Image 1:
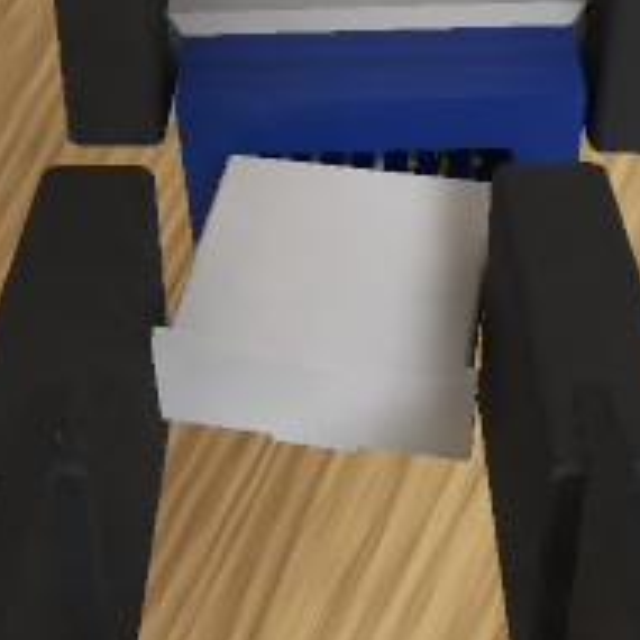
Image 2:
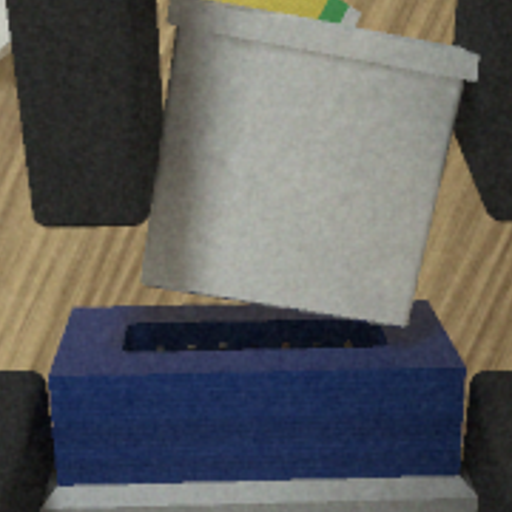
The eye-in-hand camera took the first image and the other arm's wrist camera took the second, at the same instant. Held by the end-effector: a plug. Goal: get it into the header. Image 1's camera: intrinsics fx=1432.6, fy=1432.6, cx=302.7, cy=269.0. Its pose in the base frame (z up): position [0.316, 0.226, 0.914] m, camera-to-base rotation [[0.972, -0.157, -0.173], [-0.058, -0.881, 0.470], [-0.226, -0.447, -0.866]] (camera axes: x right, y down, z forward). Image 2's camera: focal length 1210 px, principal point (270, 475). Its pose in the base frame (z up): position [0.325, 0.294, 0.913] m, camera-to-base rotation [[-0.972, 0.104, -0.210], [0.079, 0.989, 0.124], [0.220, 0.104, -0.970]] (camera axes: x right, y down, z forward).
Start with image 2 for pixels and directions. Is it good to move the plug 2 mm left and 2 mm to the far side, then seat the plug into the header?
No. Tilt the plug's back end 11° left, pivoting on its leading end. Then make that move, and guide it straight in.
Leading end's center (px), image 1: (361, 202)
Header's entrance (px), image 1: (380, 187)
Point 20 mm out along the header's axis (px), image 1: (385, 346)
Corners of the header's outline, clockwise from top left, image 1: (245, 154), (514, 147), (509, 219), (252, 225)
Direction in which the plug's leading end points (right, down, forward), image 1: [0.20, -0.70, 0.69]
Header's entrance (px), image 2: (254, 334)
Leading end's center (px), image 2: (273, 295)
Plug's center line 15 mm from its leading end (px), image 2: (304, 129)
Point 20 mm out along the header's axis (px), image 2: (251, 116)
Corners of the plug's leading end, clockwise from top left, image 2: (145, 262), (396, 304), (408, 330), (139, 286)
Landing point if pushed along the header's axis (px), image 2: (273, 341)
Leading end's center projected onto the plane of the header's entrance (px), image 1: (361, 170)
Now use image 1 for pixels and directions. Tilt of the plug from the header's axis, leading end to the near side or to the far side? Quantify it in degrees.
0°
